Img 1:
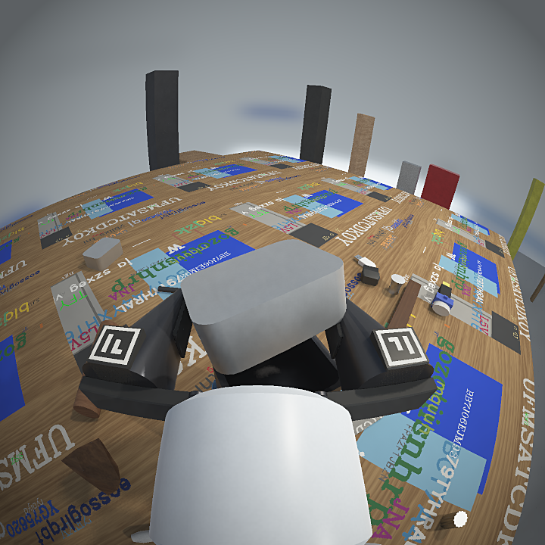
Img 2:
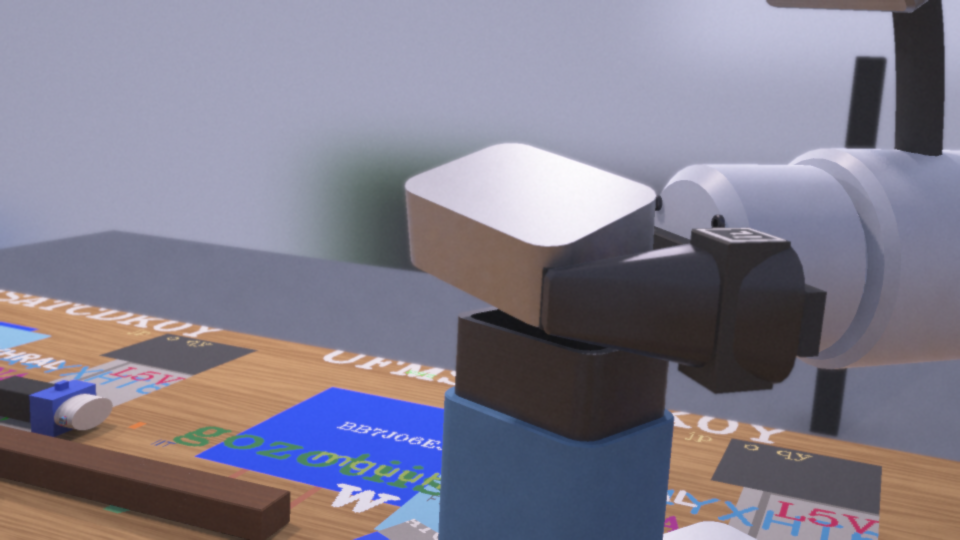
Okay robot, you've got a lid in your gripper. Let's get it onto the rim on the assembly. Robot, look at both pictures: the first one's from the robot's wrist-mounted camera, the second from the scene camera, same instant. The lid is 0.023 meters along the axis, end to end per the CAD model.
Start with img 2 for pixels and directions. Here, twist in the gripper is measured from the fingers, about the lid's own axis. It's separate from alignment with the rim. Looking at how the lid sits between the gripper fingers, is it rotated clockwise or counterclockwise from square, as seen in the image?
Counterclockwise

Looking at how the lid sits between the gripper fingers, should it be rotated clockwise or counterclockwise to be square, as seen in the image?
Clockwise

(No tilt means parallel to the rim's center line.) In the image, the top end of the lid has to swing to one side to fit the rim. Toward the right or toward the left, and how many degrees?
Toward the right, 3°

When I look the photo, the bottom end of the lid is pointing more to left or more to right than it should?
right

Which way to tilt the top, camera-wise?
Away from the camera.

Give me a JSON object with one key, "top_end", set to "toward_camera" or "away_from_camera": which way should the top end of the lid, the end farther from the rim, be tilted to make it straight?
{"top_end": "away_from_camera"}

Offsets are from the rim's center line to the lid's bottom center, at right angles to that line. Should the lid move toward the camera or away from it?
away

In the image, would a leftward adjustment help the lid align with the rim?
No

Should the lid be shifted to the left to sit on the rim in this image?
No

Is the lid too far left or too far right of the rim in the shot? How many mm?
Left, 10.9 mm
